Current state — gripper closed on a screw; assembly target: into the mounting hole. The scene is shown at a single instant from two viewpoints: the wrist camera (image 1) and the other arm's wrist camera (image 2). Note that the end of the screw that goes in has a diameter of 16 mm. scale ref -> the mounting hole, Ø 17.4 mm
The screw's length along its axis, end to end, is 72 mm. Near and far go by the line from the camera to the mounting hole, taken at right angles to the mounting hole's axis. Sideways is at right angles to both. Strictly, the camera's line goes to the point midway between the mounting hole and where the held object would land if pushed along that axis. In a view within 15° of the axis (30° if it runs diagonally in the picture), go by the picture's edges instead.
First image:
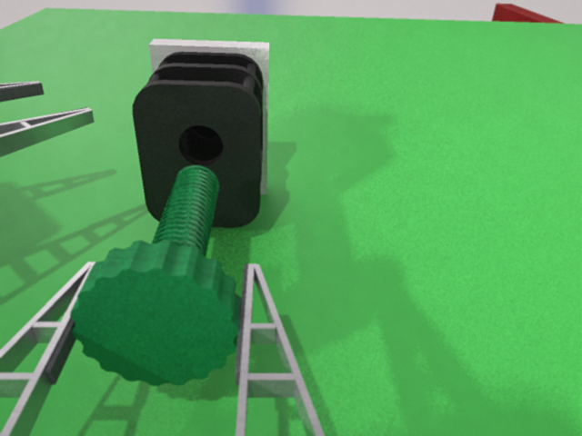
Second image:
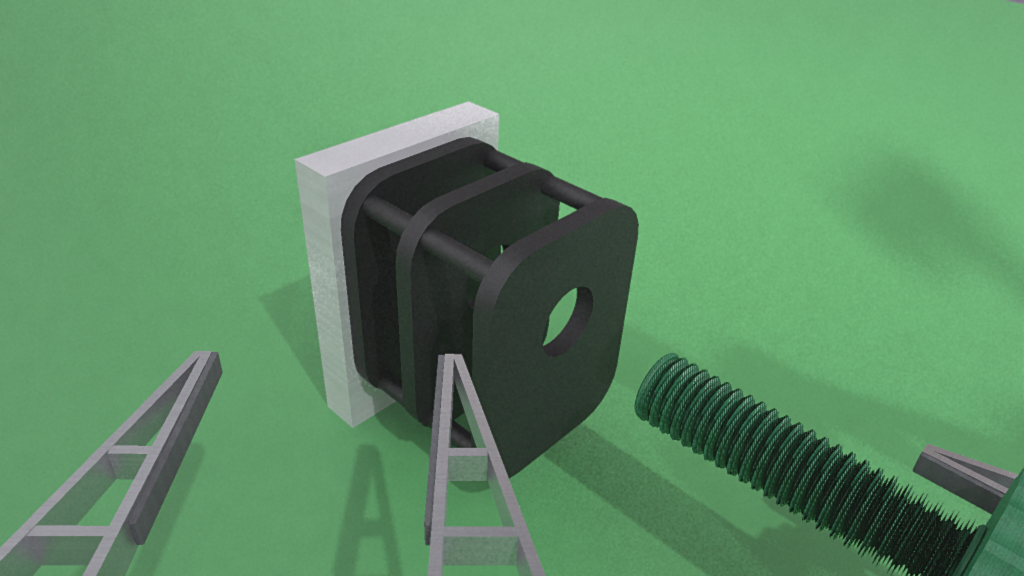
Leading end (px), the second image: (655, 384)
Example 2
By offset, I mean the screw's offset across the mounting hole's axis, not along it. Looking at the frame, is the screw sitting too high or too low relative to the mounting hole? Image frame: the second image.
Too low
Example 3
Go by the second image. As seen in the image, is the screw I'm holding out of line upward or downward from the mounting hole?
downward
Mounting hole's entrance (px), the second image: (568, 322)
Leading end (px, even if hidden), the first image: (197, 183)
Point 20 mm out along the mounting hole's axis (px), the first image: (193, 169)
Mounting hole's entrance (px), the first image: (200, 146)
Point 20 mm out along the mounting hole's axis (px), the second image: (642, 365)
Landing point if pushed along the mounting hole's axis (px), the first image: (205, 156)
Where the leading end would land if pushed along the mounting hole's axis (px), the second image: (570, 334)
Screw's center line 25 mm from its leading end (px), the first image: (186, 222)
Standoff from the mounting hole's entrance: 23 mm
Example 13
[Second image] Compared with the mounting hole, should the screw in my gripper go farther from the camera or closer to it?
It should go closer to the camera.
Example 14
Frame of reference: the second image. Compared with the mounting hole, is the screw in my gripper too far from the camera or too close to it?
It's too far from the camera.
